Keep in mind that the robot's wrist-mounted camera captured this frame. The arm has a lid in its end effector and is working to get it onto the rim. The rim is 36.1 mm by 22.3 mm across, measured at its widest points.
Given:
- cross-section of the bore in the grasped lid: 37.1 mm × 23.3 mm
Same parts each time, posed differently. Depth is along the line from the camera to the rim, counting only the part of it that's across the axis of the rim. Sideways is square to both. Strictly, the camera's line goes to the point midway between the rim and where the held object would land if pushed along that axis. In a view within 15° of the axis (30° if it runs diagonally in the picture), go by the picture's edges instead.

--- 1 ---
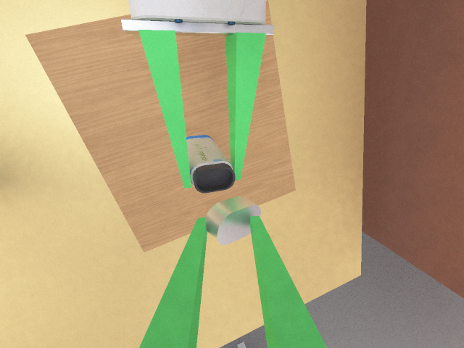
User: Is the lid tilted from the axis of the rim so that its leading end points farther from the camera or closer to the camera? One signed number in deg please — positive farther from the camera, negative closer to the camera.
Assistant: -9
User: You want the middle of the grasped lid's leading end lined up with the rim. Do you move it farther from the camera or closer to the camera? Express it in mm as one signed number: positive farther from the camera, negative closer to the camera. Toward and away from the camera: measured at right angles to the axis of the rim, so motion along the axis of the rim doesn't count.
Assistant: -9.5
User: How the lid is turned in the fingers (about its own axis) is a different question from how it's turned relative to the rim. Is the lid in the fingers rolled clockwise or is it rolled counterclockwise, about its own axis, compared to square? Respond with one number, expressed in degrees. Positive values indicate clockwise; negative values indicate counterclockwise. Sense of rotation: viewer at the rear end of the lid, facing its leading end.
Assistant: 9

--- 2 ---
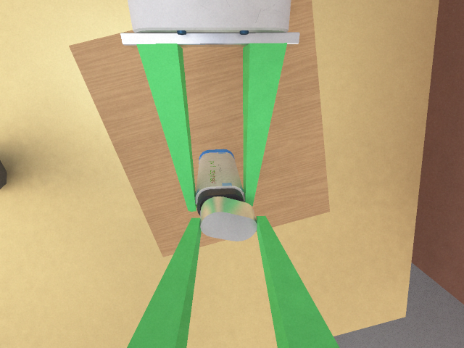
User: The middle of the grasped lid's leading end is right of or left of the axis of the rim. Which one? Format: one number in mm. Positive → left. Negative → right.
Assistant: -4.5
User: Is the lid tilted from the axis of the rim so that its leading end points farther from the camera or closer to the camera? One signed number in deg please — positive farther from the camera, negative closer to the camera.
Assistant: -10
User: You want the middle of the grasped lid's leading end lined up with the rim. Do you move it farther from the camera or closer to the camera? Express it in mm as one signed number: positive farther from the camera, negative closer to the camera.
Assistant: -0.5
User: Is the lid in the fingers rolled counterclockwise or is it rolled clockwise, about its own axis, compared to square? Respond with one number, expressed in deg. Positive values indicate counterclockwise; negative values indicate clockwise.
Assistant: -24

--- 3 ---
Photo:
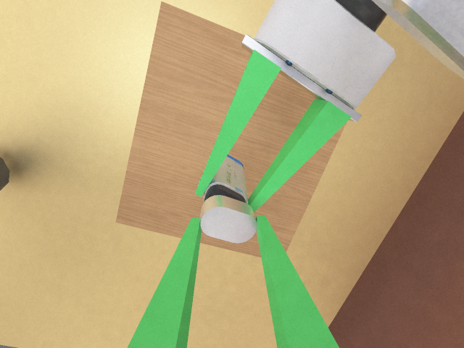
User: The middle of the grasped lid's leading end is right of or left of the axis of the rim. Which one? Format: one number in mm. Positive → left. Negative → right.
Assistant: -1.9
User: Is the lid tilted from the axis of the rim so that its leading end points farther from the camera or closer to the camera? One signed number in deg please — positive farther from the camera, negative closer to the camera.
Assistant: -3
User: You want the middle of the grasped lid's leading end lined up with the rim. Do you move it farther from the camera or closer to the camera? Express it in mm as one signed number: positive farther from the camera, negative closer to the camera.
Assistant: 4.3
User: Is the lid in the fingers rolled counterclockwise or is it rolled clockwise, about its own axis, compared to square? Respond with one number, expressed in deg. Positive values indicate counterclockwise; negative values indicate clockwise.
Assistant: -25

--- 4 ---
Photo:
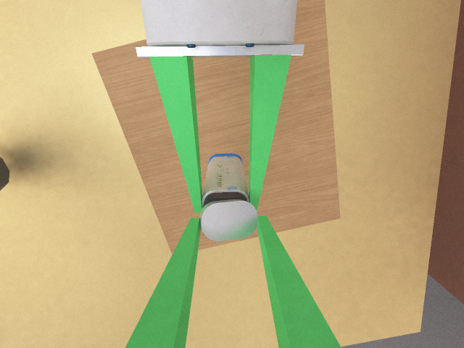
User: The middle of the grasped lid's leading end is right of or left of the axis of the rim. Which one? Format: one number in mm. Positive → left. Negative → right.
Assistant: -0.4
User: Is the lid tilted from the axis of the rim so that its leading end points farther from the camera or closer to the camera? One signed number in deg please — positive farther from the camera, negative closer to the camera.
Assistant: 28
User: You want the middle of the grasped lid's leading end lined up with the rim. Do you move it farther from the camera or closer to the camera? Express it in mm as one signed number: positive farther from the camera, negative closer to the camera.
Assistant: 0.1
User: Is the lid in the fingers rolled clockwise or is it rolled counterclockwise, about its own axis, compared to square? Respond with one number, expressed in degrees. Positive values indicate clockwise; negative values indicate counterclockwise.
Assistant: -3

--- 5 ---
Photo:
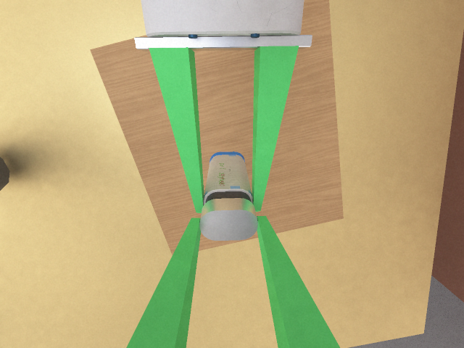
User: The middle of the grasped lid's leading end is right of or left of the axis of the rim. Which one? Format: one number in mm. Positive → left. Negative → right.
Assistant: 0.0
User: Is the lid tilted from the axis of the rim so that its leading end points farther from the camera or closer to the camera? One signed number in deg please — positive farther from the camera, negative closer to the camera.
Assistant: 0
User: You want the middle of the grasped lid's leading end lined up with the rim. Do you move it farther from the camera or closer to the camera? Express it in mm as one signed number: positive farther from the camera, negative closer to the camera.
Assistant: 0.0
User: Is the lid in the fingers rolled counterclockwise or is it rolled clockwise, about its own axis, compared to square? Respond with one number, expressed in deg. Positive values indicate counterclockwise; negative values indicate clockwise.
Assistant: 0

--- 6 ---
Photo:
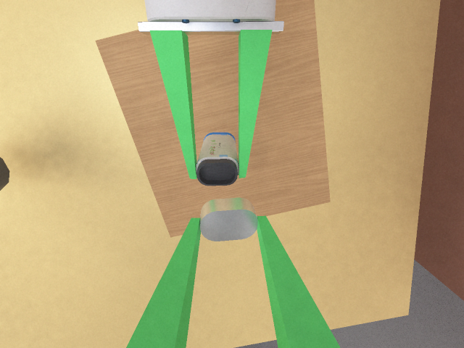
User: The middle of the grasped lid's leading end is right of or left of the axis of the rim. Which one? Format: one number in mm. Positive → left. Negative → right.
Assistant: -9.1
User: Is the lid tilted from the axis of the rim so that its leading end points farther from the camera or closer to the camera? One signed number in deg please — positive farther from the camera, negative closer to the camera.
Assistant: 0
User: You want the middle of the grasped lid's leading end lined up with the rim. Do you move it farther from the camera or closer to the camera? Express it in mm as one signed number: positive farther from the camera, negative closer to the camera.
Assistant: -12.4
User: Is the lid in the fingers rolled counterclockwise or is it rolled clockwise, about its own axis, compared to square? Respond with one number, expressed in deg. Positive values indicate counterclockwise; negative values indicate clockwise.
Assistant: 0

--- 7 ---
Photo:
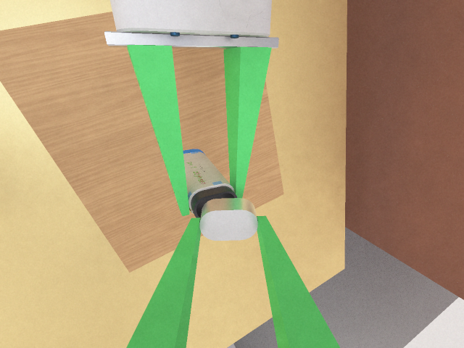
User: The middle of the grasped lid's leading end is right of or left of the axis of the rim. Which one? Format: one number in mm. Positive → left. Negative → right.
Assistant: -4.8
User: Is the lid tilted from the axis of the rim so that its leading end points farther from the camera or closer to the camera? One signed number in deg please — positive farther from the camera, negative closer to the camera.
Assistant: 12
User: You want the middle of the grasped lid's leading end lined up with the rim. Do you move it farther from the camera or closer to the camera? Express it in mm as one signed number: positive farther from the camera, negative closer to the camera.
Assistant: -2.3
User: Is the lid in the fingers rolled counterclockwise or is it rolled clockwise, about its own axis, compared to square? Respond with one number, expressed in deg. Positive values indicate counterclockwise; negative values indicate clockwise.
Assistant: 0

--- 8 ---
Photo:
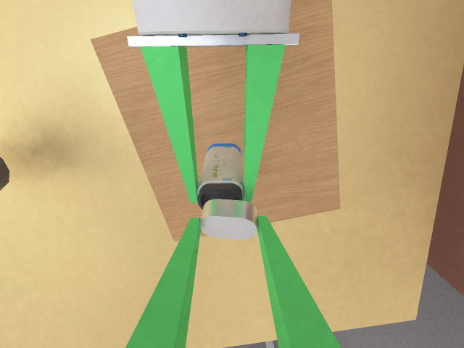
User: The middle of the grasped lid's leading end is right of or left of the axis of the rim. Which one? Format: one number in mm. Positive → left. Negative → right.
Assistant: -8.0
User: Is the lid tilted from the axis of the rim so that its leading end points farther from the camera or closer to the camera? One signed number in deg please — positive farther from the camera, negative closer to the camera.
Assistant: -13
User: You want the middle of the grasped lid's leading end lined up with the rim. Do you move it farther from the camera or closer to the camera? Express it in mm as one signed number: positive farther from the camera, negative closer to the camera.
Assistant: 2.4
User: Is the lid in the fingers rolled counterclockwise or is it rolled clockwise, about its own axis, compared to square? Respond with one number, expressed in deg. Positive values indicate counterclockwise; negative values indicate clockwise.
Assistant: 1
